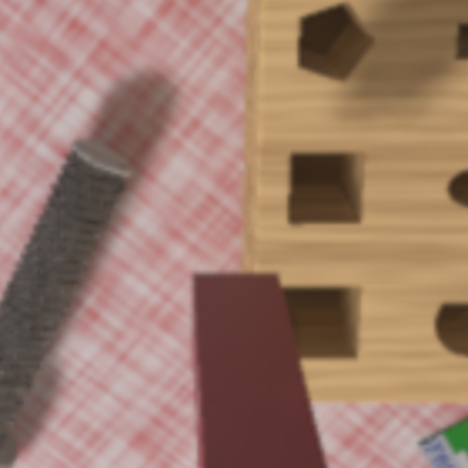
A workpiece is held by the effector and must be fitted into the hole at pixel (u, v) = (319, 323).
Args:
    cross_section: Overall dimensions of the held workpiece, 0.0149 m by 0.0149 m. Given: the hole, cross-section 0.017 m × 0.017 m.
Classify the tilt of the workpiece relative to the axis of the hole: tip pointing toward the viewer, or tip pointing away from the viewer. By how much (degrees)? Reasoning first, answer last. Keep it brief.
Tip at [234, 312]
50 mm back along its center line: [253, 441]
If it were straight, that would be at [253, 441]
The difference has a component of 0.3 px away from the viewer
At about 6.43 px/mm, that's 0.3 / 6.43 = 0.0 mm
Its rear end leans asin(0.0 / 50) = 0° that way
Answer: 0°
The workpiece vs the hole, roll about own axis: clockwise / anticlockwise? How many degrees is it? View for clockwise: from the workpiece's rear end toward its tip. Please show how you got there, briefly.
Across its tip, its midline runs from [192, 312] to [276, 311]
Matched to the hole, that would run from [192, 312] to [276, 311]
So it's rolled about 0°
Answer: 0°
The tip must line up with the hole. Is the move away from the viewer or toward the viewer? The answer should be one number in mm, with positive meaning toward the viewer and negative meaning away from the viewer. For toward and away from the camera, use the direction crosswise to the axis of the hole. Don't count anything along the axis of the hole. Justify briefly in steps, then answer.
Tip at [234, 312], hole at [319, 323]
Gap along the axis ≈ 40.6 mm
Pushed straight in, it lands at [224, 241]
Its miss has a component of 102.1 px toward the viewer
Scale that way ≈ 4.49 px/mm
Offset = 102.1 / 4.49 = 22.7 mm
Answer: -22.7
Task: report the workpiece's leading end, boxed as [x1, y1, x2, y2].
[191, 271, 277, 351]
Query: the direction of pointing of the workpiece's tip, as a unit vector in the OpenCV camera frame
[0.00, -0.37, 0.93]
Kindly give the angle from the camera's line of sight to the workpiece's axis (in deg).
21
